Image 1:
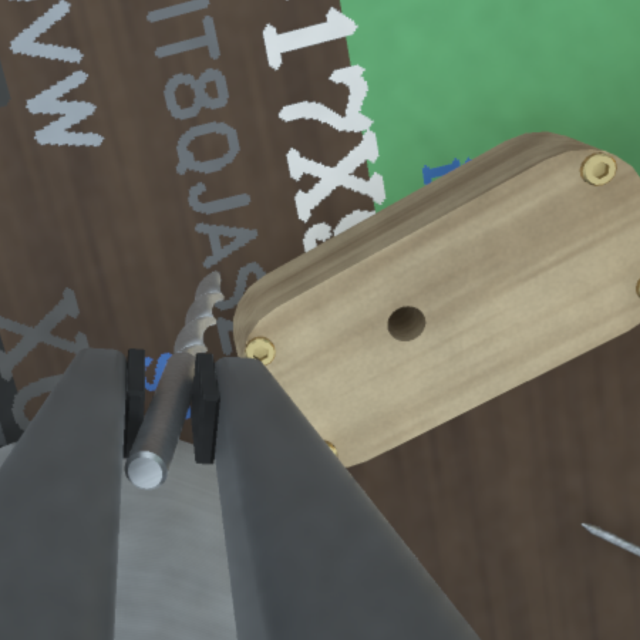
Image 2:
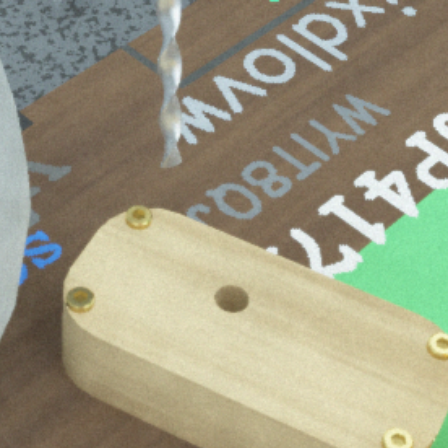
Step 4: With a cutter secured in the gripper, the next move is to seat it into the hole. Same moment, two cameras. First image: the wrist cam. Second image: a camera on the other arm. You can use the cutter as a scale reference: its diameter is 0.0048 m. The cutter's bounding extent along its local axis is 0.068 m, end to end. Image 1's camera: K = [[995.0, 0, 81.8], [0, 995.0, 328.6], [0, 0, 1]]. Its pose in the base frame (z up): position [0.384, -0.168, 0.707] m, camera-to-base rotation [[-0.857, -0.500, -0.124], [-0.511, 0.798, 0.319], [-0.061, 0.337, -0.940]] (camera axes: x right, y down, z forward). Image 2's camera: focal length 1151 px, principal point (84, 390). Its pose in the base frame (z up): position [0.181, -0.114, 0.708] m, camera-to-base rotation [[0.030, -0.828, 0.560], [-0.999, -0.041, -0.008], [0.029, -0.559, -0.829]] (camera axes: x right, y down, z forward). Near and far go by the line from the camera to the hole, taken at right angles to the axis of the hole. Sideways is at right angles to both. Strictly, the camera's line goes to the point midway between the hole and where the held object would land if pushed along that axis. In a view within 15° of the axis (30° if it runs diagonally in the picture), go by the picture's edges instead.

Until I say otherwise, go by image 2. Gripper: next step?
Swing the cutter's rear end 7° right and 7° toward the camera, pivoting on its leading end. Move the cutter 16 mm right and 30 mm toward the camera. Then slide it straight in.
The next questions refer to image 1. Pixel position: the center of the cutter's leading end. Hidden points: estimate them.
(213, 284)
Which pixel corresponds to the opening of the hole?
(406, 323)
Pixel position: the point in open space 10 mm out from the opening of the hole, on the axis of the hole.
(421, 344)
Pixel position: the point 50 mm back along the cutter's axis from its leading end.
(169, 404)
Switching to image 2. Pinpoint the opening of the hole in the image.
(231, 298)
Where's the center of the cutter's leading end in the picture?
(170, 163)
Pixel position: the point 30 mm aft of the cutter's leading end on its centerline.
(168, 27)
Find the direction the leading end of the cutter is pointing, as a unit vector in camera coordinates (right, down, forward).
[0.07, 0.67, 0.74]
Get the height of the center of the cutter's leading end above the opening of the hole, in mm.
2 mm
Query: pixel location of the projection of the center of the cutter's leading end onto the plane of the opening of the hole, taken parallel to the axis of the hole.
(170, 169)
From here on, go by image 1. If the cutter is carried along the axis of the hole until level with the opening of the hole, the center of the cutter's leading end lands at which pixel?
(213, 281)
